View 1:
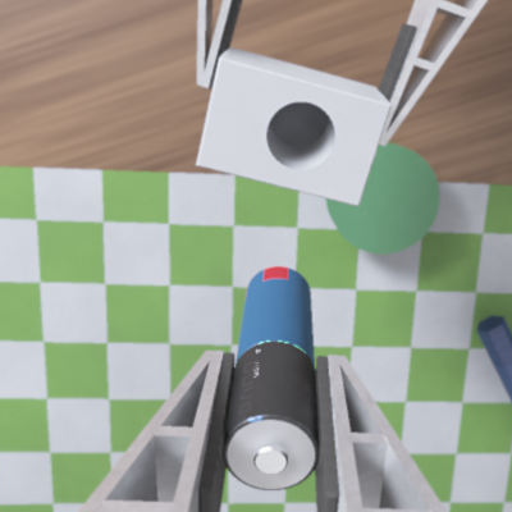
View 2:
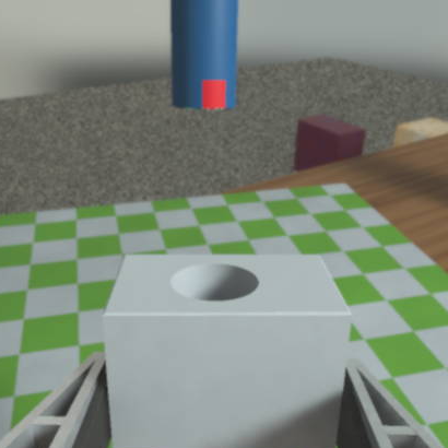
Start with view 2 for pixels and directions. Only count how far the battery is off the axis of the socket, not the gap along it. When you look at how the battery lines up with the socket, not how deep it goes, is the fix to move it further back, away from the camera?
No
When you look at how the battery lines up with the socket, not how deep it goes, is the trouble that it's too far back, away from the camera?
Yes
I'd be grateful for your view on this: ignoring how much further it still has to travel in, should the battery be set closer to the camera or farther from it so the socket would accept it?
closer
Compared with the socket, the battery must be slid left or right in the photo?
Right
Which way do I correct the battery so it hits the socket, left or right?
right
